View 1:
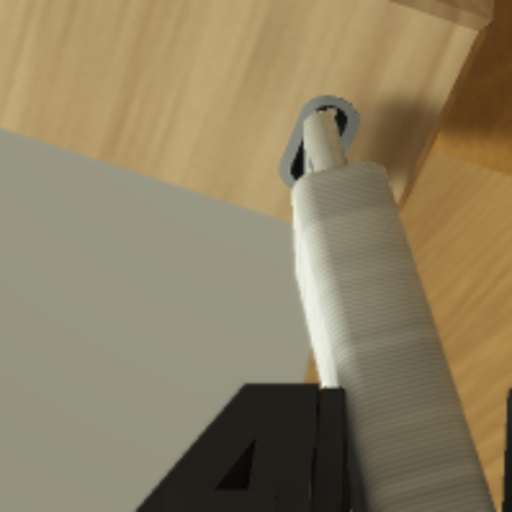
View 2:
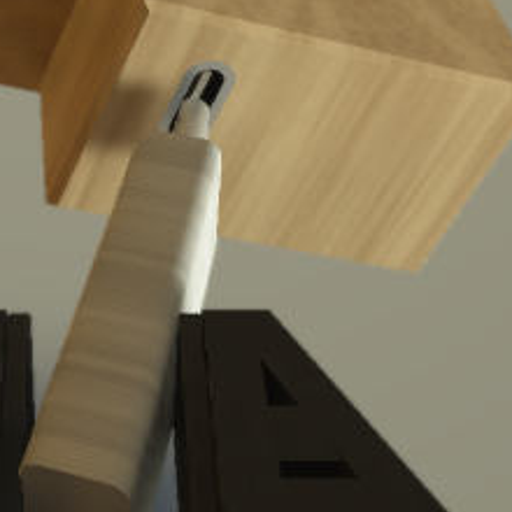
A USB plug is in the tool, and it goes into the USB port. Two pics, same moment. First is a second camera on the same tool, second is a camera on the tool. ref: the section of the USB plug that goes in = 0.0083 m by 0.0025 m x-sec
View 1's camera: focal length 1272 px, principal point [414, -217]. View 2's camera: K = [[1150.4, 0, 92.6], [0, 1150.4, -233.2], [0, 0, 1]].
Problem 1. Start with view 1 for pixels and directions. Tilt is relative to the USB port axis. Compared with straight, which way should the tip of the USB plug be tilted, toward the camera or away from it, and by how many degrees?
Away from the camera, 3.5°
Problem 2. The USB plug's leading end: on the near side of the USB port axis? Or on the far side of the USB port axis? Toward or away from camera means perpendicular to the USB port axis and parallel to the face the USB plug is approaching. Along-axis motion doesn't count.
near side
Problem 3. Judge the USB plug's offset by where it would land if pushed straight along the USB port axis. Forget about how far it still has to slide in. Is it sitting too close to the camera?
Yes
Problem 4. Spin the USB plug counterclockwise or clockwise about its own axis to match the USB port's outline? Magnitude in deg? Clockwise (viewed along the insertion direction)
clockwise, 19.6°
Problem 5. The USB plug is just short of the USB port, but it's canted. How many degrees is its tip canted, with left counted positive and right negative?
+20.9°
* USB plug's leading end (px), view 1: [319, 146]
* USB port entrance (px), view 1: [318, 145]
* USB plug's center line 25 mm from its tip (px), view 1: [402, 450]
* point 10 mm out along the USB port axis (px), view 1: [298, 239]
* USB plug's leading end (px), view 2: [194, 135]
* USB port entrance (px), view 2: [196, 104]
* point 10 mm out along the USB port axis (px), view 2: [215, 194]
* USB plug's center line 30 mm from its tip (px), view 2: [107, 430]
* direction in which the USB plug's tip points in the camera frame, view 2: [0.27, -0.35, 0.90]
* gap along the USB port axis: 2 mm
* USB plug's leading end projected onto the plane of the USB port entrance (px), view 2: [190, 118]
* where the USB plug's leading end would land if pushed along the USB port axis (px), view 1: [323, 129]
